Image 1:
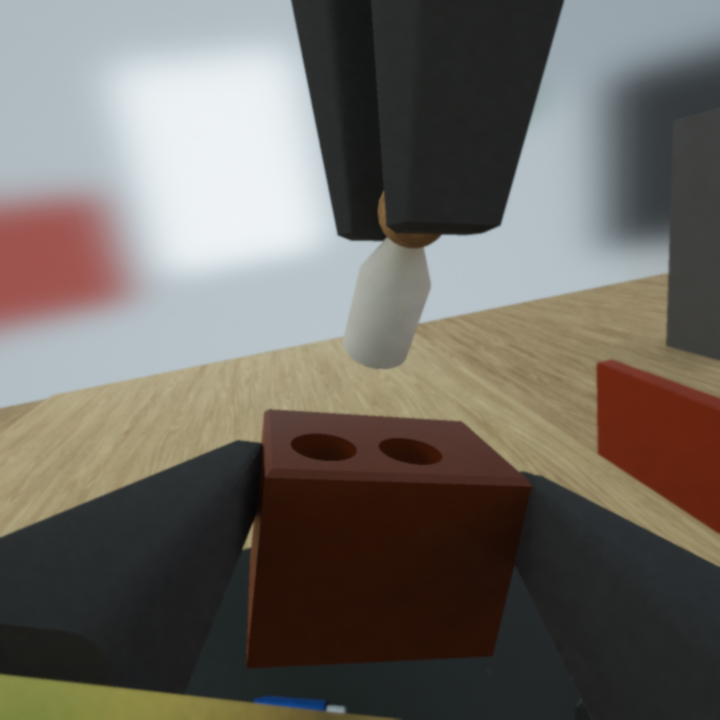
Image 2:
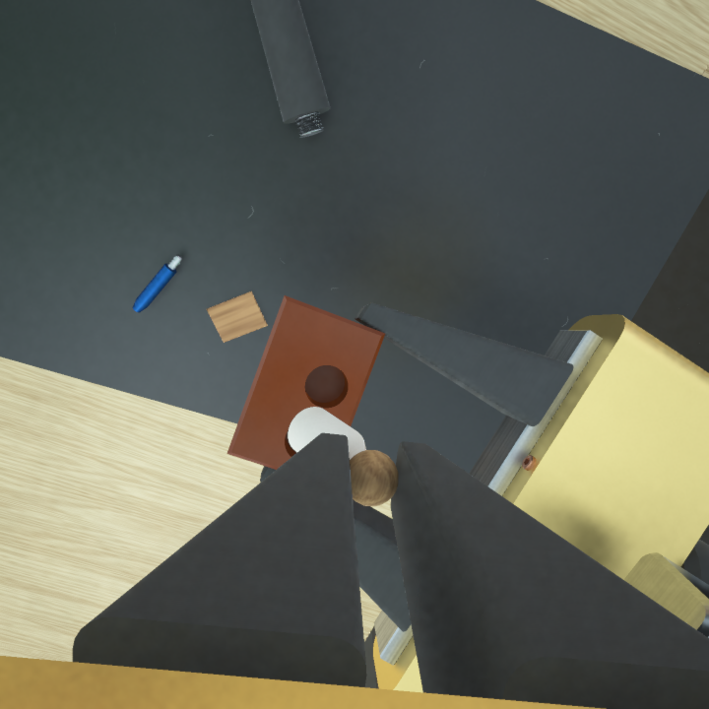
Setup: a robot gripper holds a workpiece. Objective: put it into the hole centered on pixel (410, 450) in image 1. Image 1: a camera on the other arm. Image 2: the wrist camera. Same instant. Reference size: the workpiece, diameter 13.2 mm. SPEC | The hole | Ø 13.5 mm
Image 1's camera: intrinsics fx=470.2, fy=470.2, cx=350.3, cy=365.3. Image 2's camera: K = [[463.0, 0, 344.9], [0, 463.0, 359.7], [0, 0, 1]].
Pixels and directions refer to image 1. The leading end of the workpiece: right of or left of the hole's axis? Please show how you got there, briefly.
Leading end at (374, 349), hole at (410, 450)
Gap along the axis ≈ 20.4 mm
Pushed straight in, it lands at (360, 443)
Its miss has a component of 50.0 px left
Scale that way ≈ 4.77 px/mm
Offset = 50.0 / 4.77 = 10.5 mm
So: Left
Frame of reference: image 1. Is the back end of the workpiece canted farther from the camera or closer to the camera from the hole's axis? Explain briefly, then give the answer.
If it were straight, the workpiece would be seen about 79° from end-on
It's seen about 54° from end-on
Its back end leans 79 - 54 = 25° closer to the camera, so its leading end points farther from the camera
So: Closer
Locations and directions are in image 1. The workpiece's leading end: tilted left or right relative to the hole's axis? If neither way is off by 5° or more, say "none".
Left
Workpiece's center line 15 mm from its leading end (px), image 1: (393, 284)
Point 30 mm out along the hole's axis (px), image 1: (434, 308)
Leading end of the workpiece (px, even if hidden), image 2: (309, 429)
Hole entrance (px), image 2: (326, 386)
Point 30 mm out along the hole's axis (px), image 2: (335, 404)
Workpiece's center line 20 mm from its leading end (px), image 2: (349, 460)
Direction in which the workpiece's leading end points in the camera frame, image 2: [-0.52, -0.23, 0.82]
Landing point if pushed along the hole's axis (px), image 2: (307, 414)
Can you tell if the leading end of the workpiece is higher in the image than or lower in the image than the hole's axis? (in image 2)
Lower
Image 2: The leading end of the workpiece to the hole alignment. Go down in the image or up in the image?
Up
